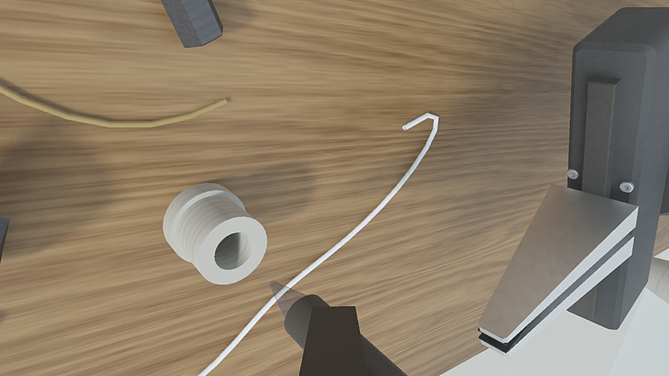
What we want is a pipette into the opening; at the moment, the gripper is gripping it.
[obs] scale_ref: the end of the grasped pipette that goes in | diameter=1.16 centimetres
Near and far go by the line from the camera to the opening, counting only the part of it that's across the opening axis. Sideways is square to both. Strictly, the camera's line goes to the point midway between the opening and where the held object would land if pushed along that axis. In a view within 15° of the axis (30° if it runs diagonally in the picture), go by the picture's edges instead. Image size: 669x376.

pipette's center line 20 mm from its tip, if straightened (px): (305, 316)
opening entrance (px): (234, 251)
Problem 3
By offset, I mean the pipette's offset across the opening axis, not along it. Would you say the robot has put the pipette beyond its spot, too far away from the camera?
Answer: Yes
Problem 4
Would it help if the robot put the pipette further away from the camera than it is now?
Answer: No
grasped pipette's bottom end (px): (272, 284)
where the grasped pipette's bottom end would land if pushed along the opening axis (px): (253, 265)
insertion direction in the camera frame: [-0.61, -0.36, 0.71]
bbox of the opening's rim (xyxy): [214, 232, 252, 269]
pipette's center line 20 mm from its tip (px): (305, 316)
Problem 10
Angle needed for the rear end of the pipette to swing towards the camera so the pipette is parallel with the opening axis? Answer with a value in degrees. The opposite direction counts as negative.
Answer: 0
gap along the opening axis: 13.1 mm
